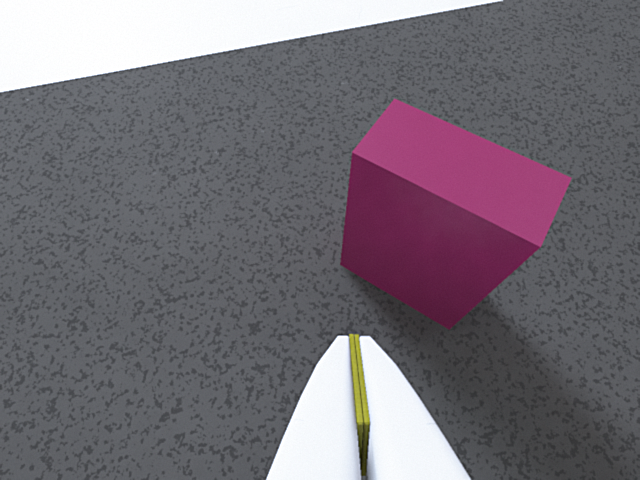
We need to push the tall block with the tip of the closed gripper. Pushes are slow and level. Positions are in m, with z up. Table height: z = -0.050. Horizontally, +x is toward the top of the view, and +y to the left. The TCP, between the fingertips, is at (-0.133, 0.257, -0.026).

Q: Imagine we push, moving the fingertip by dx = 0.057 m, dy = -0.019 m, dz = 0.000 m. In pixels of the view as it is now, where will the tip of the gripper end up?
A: (395, 209)

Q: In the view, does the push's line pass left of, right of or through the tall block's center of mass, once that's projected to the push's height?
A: Left of it

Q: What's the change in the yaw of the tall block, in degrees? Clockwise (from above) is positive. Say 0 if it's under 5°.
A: 37

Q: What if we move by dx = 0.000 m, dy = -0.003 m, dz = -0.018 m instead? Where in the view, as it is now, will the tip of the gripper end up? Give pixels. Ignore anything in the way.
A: (358, 365)

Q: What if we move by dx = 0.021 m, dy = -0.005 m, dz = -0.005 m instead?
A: (362, 298)

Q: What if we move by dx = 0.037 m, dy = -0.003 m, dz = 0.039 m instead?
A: (368, 197)

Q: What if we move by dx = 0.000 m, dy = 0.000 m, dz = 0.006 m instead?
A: (353, 351)

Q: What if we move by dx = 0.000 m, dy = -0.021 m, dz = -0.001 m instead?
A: (415, 356)
